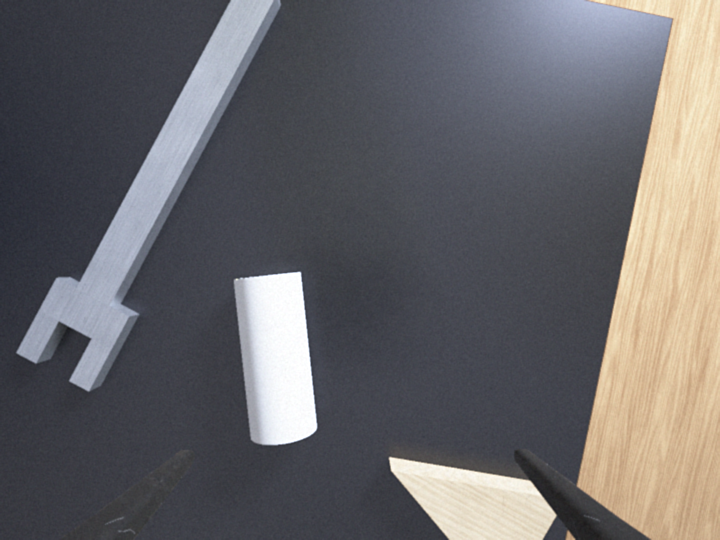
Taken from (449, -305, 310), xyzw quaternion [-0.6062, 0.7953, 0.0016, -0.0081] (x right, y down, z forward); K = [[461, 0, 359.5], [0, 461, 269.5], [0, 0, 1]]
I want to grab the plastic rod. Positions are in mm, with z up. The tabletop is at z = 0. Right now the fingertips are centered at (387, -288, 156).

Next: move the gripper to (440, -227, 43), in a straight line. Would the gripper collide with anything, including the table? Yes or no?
No
